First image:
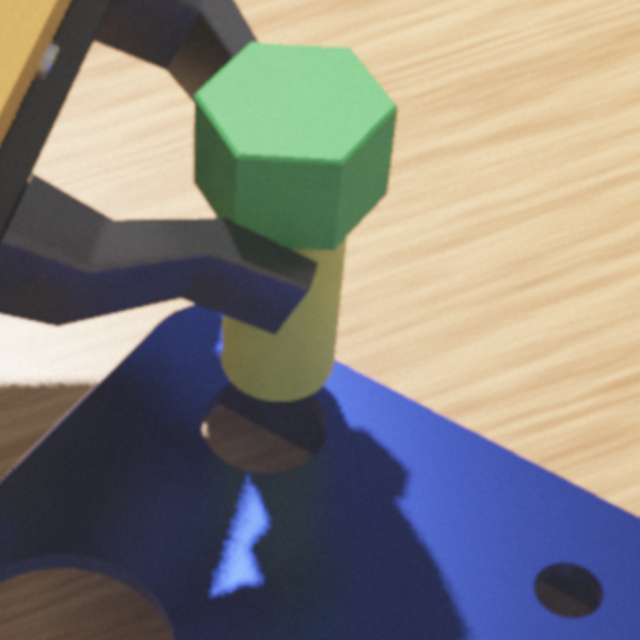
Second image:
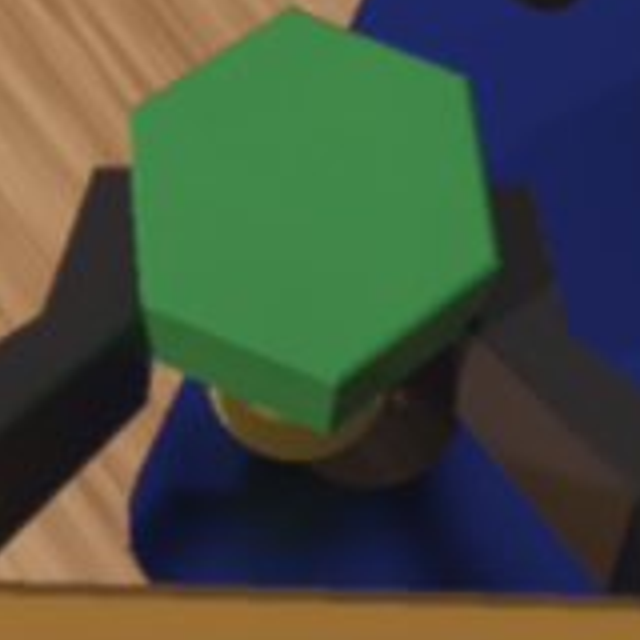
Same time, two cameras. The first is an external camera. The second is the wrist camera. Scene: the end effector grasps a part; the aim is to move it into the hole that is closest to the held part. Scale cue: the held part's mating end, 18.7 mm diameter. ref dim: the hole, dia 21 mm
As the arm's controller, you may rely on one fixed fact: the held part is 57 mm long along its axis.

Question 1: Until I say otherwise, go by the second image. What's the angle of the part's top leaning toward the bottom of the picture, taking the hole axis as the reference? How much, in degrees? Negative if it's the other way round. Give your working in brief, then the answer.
Tip at [298, 369]
50 mm back along its center line: [309, 215]
If it were straight, that would be at [303, 215]
The difference has a component of 0.0 px toward the top of the picture
At about 12.55 px/mm, that's 0.0 / 12.55 = 0.0 mm
Its top leans asin(0.0 / 50) = 0° that way
Final answer: 0
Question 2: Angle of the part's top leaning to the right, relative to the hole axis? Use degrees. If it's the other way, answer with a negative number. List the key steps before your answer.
Tip at [298, 369]
50 mm back along its center line: [309, 215]
If it were straight, that would be at [303, 215]
The difference has a component of 5.9 px to the right
At about 13.23 px/mm, that's 5.9 / 13.23 = 0.4 mm
Its top leans asin(0.4 / 50) = 0° that way
Final answer: 0
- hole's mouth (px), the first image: [264, 423]
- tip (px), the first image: [277, 358]
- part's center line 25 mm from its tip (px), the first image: [284, 253]
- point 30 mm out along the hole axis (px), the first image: [272, 301]
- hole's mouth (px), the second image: [370, 389]
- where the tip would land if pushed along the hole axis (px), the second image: [298, 386]
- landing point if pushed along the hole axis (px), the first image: [275, 389]
